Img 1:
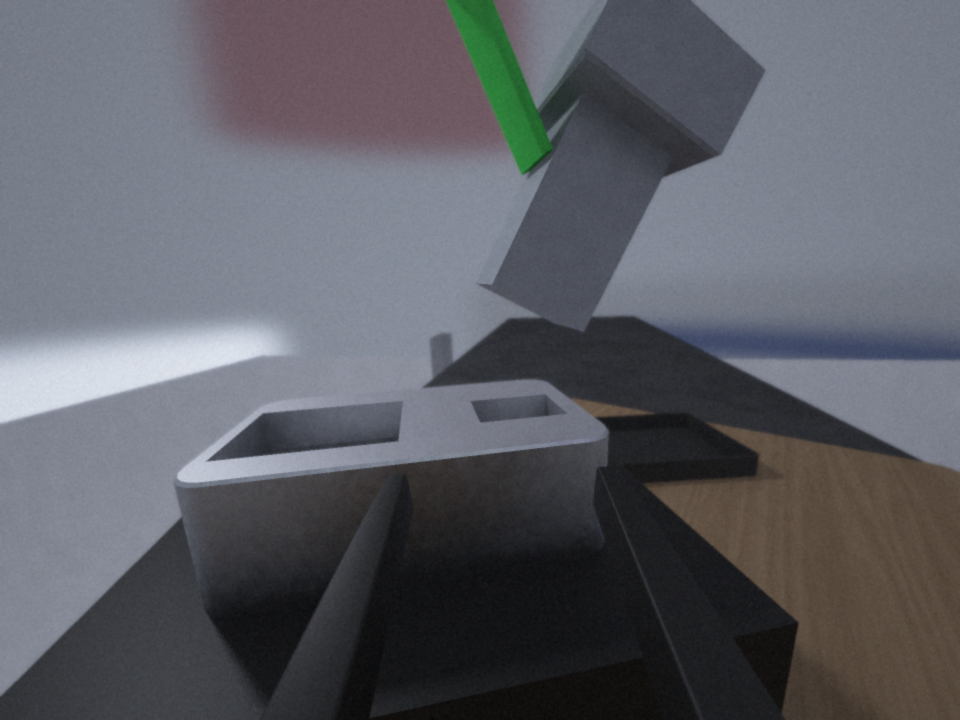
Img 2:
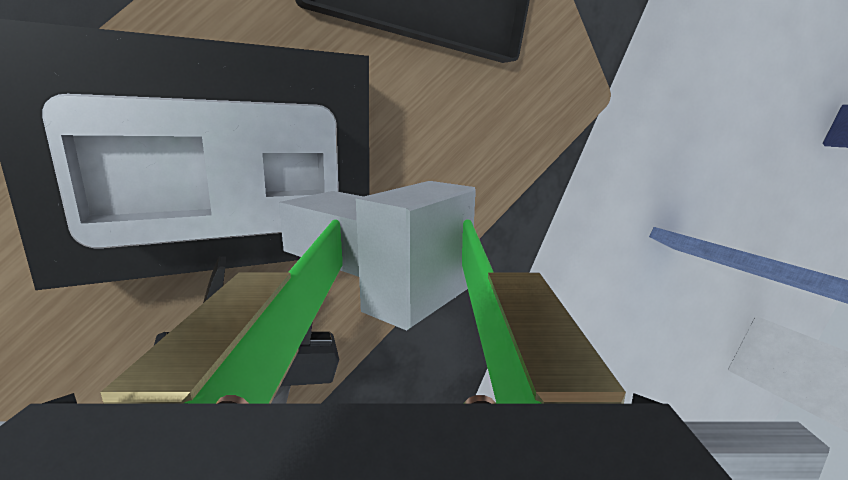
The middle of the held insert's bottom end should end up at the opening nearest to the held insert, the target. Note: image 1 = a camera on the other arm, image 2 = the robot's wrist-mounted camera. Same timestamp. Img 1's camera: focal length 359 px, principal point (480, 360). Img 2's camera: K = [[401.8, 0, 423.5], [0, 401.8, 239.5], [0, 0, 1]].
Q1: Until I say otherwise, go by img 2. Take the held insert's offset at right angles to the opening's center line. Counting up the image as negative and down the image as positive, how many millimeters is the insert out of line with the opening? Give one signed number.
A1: +17.0 mm
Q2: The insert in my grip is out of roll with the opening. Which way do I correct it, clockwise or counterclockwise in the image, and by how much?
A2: Clockwise, by 2.1°.
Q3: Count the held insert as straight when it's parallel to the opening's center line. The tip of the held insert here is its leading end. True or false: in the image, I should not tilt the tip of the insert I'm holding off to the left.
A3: True
